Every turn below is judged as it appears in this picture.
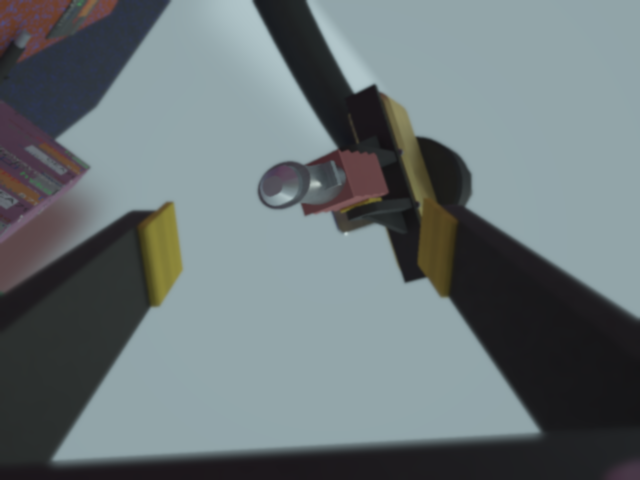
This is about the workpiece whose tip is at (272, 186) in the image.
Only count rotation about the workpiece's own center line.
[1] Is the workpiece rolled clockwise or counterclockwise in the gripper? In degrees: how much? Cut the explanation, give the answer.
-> 0 deg
